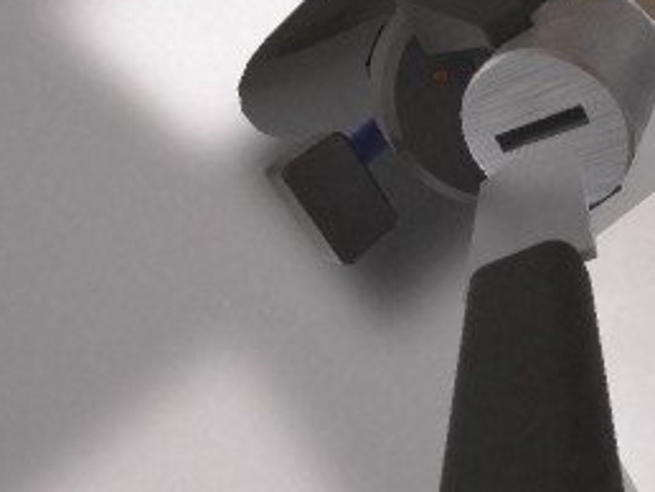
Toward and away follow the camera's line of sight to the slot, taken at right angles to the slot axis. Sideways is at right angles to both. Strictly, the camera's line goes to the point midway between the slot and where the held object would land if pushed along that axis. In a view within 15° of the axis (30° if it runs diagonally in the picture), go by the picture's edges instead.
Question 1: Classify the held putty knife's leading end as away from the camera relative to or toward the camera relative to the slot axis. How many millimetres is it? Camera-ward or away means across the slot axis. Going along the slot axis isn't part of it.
toward, 2 mm

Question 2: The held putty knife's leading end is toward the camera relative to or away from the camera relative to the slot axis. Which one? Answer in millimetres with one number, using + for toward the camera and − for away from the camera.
2

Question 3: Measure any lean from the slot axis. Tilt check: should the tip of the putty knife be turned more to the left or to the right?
right

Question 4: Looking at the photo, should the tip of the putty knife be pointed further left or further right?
It should be pointed further right.

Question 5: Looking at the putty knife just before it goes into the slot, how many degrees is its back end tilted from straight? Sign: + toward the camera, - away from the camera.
+18.4°

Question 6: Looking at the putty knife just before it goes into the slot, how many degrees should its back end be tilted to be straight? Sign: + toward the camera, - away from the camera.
-18.4°

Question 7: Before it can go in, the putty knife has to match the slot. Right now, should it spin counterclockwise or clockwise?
counterclockwise
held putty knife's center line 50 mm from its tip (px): (529, 256)
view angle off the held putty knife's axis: 21.6 degrees
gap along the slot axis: 15 mm
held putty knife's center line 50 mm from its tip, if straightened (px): (443, 286)
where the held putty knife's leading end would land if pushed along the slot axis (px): (547, 127)
